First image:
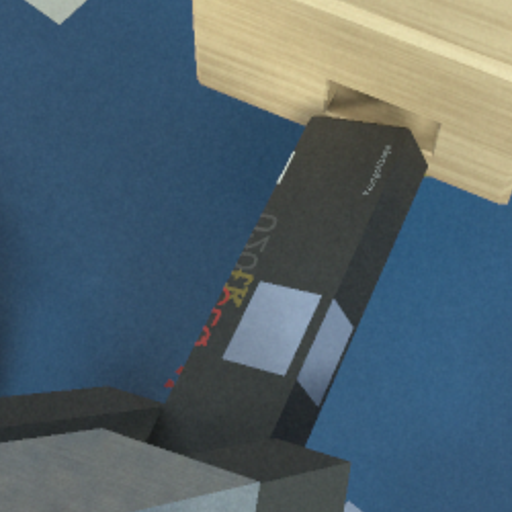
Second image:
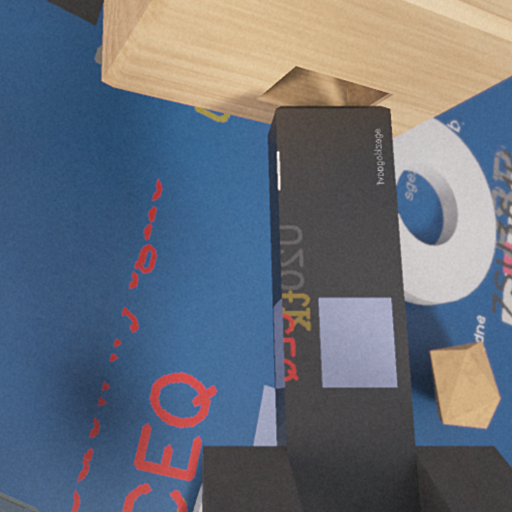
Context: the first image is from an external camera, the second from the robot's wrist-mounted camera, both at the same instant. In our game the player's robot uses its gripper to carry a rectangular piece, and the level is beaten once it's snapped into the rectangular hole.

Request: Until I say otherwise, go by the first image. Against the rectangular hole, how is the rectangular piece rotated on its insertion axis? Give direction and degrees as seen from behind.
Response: Anticlockwise 25°
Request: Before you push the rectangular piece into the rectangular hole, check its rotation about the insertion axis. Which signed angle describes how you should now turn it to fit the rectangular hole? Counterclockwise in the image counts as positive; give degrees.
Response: -25°
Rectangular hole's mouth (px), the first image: [380, 118]
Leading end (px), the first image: [372, 135]
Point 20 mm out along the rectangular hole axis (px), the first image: [335, 211]
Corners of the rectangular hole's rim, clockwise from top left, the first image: [328, 80], [438, 123], [430, 154], [325, 112]
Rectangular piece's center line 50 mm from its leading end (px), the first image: [250, 391]
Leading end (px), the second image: [325, 116]
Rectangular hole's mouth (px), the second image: [324, 96]
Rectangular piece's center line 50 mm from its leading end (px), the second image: [340, 399]
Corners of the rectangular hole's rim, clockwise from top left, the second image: [259, 98], [296, 67], [390, 95], [348, 121]
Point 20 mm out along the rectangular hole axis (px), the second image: [329, 202]
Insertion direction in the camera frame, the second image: [0.00, -0.98, 0.19]
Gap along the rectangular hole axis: 4 mm
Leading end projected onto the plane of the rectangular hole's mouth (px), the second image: [324, 96]
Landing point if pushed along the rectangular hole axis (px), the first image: [380, 118]
